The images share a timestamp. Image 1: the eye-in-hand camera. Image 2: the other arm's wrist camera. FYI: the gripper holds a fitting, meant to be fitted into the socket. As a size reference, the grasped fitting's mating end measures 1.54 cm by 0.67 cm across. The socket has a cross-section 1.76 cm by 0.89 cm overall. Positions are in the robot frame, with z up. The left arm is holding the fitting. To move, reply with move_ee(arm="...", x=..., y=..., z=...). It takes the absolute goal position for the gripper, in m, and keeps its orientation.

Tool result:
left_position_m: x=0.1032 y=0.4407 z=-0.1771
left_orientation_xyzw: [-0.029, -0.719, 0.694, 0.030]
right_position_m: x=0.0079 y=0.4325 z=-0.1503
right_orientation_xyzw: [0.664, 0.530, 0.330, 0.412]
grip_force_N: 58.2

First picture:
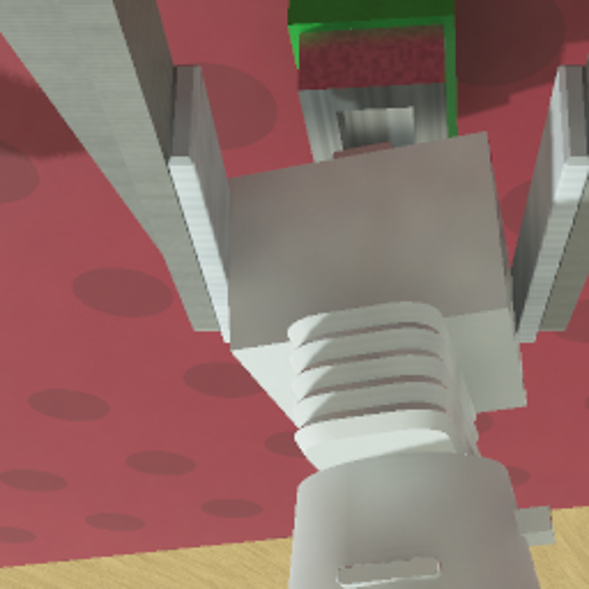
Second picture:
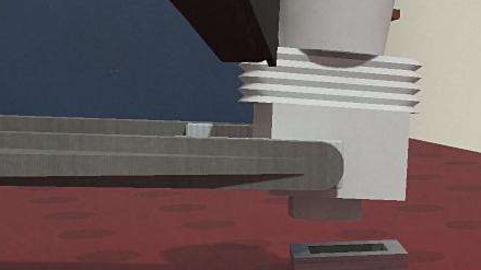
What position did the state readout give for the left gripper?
x=0.1032 y=0.4407 z=-0.1771

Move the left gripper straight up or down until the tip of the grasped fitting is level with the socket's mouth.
move_ee(arm="left", x=0.1032, y=0.4407, z=-0.1842)

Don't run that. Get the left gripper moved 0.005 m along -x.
move_ee(arm="left", x=0.0982, y=0.4407, z=-0.1771)
